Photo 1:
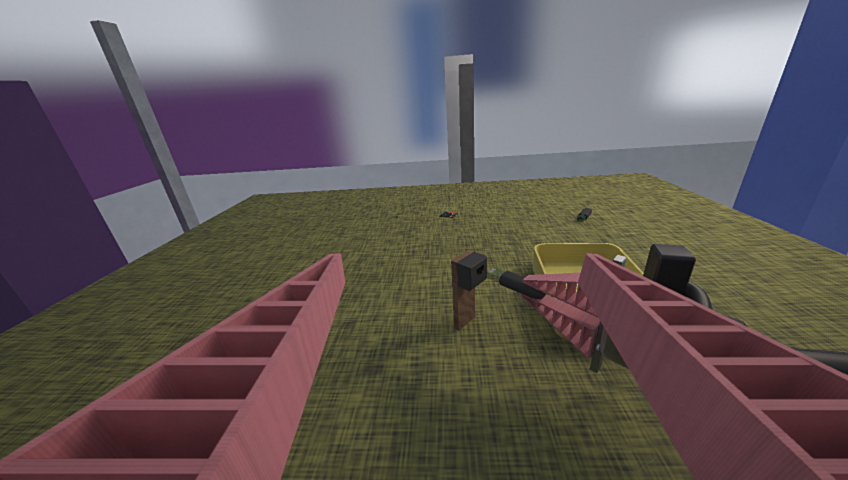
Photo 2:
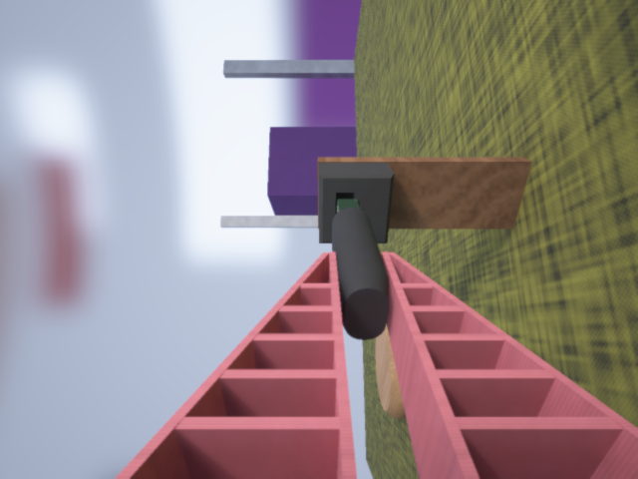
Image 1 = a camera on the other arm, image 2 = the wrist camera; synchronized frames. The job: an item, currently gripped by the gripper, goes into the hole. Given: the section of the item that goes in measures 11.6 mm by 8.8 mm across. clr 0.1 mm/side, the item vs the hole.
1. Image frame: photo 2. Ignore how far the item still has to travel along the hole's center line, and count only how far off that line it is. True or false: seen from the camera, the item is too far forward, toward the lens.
True
